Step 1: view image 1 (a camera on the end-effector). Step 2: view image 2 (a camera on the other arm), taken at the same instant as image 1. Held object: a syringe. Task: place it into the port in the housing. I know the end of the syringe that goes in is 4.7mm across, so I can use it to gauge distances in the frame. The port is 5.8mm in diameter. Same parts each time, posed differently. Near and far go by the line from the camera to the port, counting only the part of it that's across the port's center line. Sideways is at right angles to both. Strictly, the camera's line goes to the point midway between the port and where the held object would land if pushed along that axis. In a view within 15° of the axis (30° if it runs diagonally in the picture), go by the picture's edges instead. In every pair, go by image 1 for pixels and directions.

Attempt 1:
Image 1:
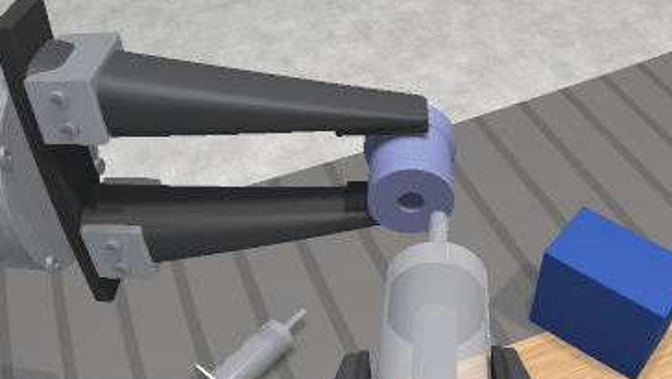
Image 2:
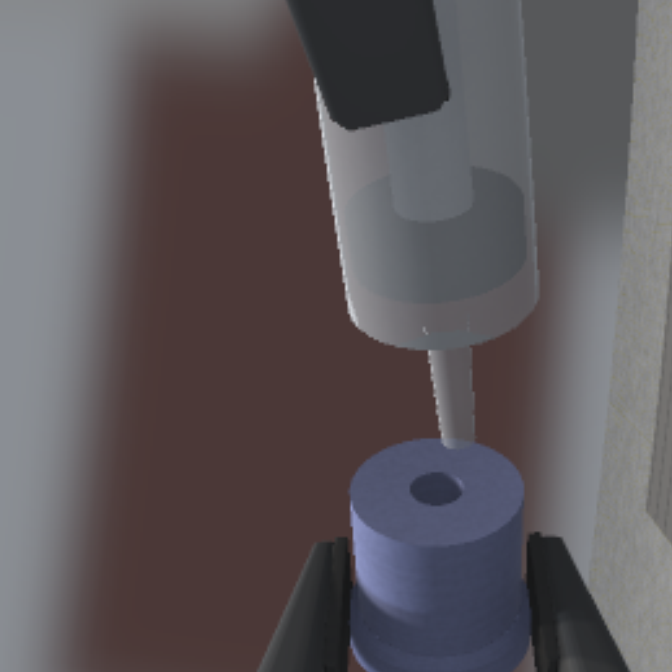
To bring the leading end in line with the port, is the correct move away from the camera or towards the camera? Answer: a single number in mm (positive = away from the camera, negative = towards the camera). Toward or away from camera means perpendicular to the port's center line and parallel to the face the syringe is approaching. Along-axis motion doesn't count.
-2.6
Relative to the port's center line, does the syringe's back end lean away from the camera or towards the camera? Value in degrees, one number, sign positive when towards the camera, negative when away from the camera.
+4.3
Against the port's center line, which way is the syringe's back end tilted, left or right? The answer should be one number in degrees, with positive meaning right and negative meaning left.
-3.2
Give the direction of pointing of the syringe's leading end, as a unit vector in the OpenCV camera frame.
[0.03, -0.40, 0.91]

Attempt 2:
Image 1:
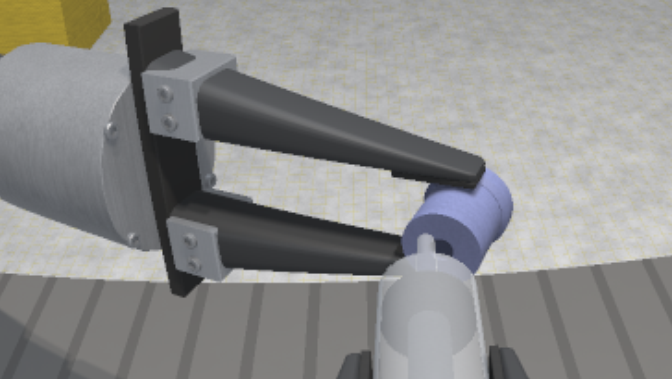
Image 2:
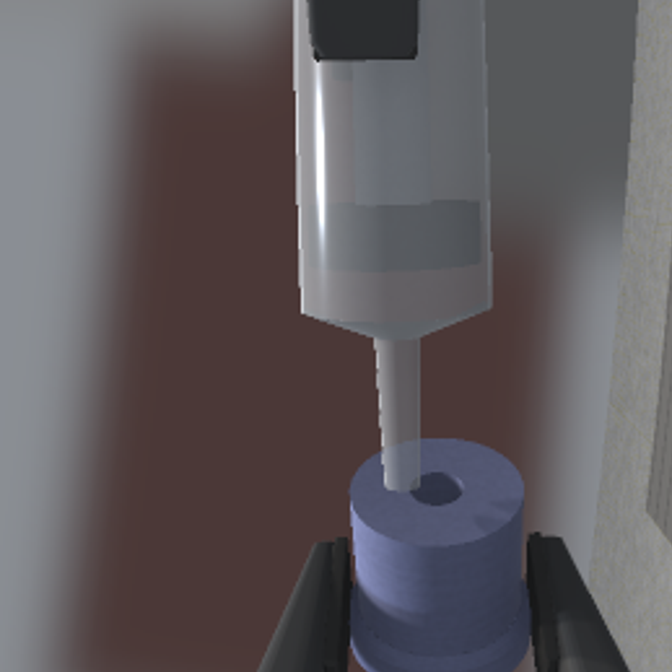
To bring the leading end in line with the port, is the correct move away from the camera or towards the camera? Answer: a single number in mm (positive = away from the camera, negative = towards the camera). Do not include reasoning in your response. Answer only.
+2.0
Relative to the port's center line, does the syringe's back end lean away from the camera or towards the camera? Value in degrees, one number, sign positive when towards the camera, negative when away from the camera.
+10.1
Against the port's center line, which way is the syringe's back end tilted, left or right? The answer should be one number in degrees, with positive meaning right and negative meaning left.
+18.6
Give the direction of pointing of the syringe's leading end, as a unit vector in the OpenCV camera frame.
[-0.02, -0.27, 0.96]

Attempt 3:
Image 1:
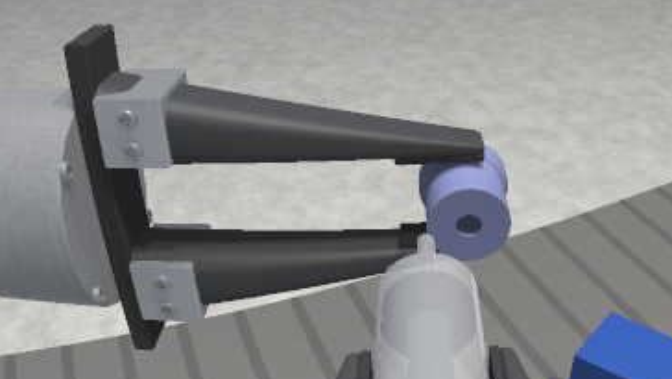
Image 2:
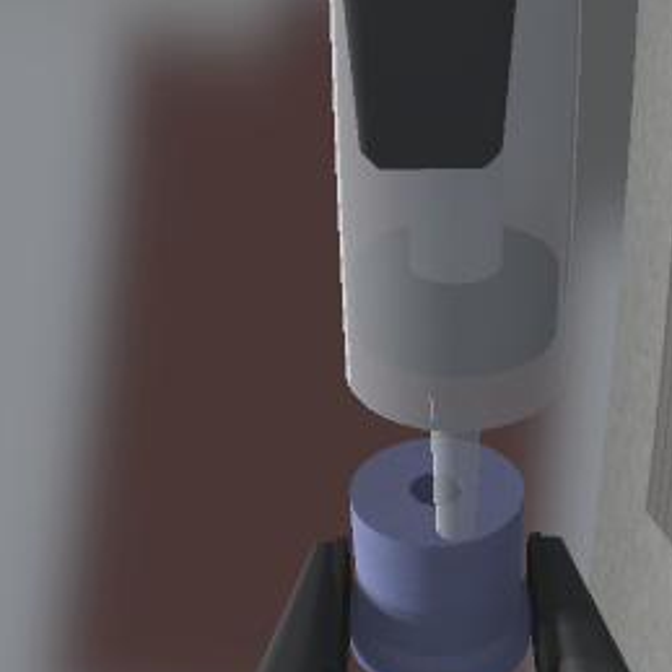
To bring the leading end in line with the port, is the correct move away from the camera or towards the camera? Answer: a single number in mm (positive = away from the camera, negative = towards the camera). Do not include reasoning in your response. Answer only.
-1.3
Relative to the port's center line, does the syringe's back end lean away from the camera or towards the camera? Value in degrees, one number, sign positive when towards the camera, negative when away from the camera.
-0.7
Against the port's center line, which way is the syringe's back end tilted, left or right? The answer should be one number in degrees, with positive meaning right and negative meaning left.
+0.1
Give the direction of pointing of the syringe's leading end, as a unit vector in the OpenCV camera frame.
[-0.02, -0.27, 0.96]
